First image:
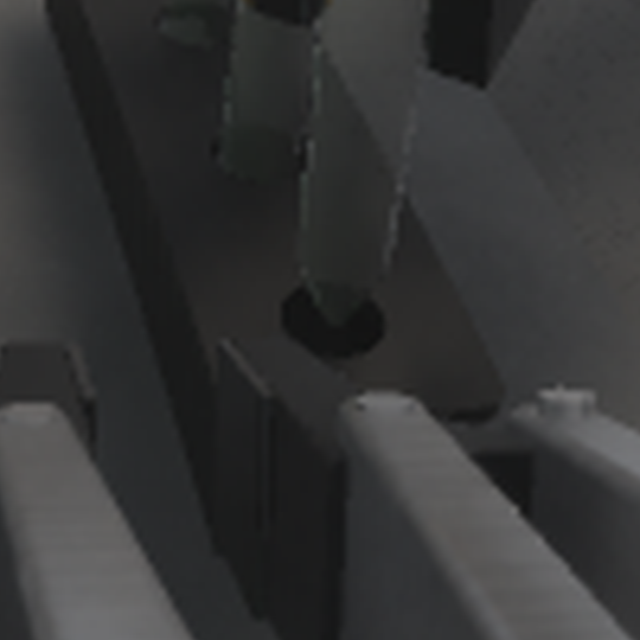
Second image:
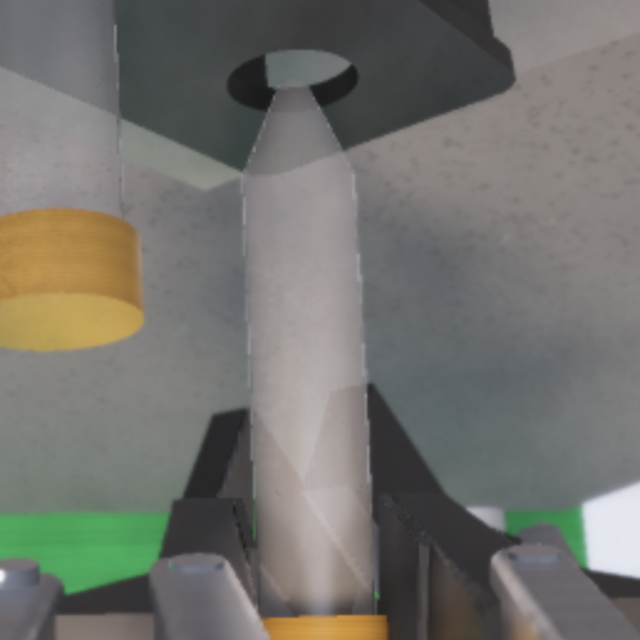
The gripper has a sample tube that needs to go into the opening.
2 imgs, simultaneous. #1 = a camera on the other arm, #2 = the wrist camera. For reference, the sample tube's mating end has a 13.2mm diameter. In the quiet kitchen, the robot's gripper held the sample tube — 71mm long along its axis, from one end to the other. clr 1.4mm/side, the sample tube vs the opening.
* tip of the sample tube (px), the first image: (334, 316)
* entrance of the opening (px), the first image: (333, 318)
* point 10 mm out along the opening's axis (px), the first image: (344, 268)
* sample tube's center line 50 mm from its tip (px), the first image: (372, 39)
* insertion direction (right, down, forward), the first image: [0.00, 0.69, 0.72]
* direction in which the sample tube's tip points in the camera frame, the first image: [0.06, 0.65, 0.75]
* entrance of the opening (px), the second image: (292, 82)
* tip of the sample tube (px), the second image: (292, 83)
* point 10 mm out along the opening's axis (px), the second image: (299, 156)
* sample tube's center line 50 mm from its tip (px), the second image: (312, 498)
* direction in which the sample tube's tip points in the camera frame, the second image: [-0.03, -1.00, 0.08]
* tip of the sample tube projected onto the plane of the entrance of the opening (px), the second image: (292, 81)
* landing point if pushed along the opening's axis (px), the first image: (333, 318)

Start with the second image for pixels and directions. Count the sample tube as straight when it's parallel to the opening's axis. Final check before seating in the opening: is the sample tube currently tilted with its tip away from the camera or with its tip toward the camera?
It is tilted with its tip 4.3° toward the camera.

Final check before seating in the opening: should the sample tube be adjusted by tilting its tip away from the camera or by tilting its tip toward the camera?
It should be adjusted by tilting its tip 4.3° away from the camera.

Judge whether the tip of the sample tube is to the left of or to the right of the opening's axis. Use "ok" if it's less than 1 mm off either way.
ok

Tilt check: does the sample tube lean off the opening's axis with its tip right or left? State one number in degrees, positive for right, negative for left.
2.1

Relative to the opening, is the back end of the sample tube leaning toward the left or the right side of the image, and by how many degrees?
Toward the left side, 2.1 degrees
